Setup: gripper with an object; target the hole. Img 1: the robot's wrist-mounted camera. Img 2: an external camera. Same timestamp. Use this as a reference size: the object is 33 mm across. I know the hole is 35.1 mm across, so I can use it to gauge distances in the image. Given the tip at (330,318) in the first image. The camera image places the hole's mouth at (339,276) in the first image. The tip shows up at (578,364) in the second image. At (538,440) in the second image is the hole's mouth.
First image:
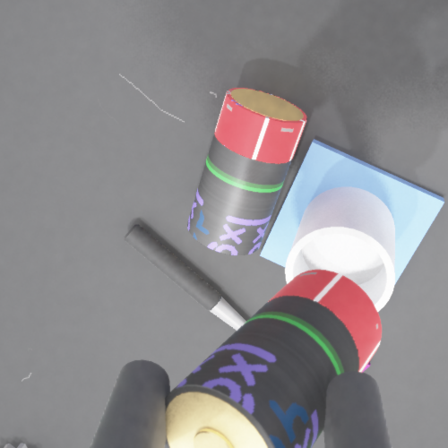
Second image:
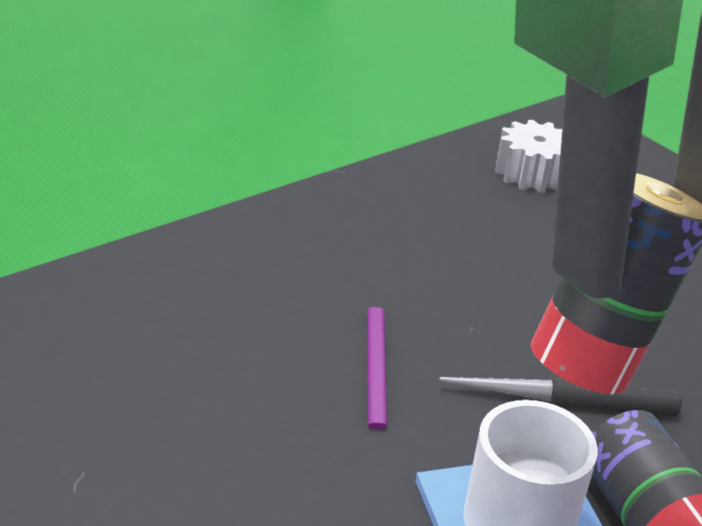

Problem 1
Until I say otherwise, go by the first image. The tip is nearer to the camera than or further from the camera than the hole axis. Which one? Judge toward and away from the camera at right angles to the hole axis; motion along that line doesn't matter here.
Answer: Nearer
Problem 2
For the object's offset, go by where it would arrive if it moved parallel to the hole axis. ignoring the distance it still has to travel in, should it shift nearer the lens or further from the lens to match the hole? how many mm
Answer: further from the lens, 8.5 mm
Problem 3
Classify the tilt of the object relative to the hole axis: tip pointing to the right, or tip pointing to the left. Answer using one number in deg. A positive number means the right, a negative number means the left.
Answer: +19
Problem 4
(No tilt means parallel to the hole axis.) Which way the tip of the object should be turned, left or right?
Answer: It should be turned to the left.
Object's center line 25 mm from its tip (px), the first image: (292,362)
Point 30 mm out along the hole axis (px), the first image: (331,321)
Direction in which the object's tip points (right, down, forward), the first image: [0.51, -0.33, 0.79]
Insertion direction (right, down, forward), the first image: [0.21, -0.38, 0.90]
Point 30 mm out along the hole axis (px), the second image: (554,374)
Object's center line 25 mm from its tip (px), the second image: (612,297)
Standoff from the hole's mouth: 0.0410 m
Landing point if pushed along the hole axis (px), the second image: (555,456)
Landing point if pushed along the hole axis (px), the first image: (341,256)
